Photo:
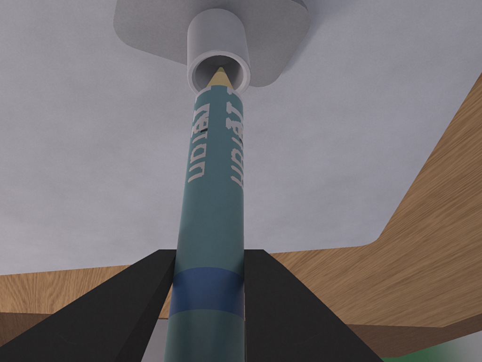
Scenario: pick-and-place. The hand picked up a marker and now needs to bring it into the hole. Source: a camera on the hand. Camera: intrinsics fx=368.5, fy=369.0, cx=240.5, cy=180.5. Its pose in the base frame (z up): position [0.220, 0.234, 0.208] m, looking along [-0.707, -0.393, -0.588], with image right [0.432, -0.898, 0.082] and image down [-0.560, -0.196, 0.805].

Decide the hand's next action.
Swing the marker's rear end 5° to the right and 3° away from the viewer, pivoting on its leading end. Shift the marker 12.0 mm away from the viewer. Then guide it straight in.

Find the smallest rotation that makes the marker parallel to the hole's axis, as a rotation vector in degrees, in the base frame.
[5, 0, 0]

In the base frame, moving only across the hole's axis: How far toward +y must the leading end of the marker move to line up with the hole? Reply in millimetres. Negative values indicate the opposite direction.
-4.6

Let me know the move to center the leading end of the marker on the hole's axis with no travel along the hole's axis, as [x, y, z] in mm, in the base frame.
[-11.1, -4.6, 0.0]

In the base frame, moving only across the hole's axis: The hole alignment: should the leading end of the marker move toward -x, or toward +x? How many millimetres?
11.1 mm -x

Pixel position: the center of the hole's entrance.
(219, 78)

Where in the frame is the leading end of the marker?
(221, 69)

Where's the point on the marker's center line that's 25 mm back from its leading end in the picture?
(218, 113)

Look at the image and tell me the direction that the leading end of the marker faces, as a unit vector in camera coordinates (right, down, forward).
[0.00, -0.78, 0.62]

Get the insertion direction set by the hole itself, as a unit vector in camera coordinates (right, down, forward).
[-0.08, -0.80, 0.59]

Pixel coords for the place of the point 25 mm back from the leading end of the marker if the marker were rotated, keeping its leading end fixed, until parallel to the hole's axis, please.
(224, 115)

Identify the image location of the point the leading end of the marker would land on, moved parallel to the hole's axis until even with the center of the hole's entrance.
(219, 53)

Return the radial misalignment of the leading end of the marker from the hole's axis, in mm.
12.0
